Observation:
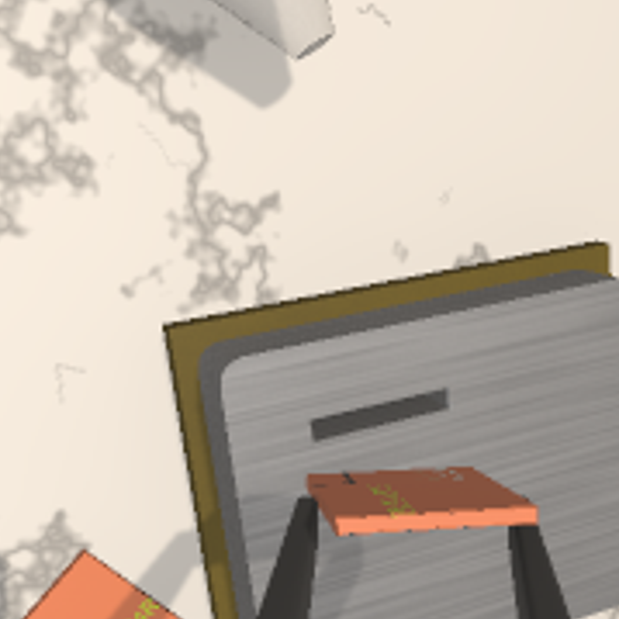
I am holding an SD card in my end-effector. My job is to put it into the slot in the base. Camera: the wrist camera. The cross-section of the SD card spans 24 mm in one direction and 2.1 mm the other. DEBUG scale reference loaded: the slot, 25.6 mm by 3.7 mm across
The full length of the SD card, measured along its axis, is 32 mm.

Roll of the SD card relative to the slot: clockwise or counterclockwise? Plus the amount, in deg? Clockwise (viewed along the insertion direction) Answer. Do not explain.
8° clockwise
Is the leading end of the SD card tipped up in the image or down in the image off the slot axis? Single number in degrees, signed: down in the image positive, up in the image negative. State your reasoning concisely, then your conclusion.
Leading end at (389, 477)
30 mm back along its center line: (434, 517)
If it were straight, that would be at (490, 548)
The difference has a component of 36.2 px up in the image
At about 7.88 px/mm, that's 36.2 / 7.88 = 4.6 mm
Its back end leans asin(4.6 / 30) = 9° that way, so its leading end points down in the image
Final answer: 9
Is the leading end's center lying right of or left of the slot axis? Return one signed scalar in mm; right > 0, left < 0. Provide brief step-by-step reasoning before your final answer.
Leading end at (389, 477), slot at (382, 414)
Gap along the axis ≈ 30.8 mm
Pushed straight in, it lands at (315, 425)
Its miss has a component of 67.8 px left
Scale that way ≈ 5.52 px/mm
Offset = 67.8 / 5.52 = 12.3 mm
Final answer: -12.3
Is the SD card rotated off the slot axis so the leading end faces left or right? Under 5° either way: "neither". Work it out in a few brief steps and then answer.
Leading end at (389, 477)
30 mm back along its center line: (434, 517)
If it were straight, that would be at (490, 548)
The difference has a component of 52.1 px left
At about 7.56 px/mm, that's 52.1 / 7.56 = 6.9 mm
Its back end leans asin(6.9 / 30) = 13° that way, so its leading end points right
Final answer: right
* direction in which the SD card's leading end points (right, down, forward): [-0.19, -0.10, 0.98]
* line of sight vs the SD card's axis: 14°
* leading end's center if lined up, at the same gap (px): (465, 464)
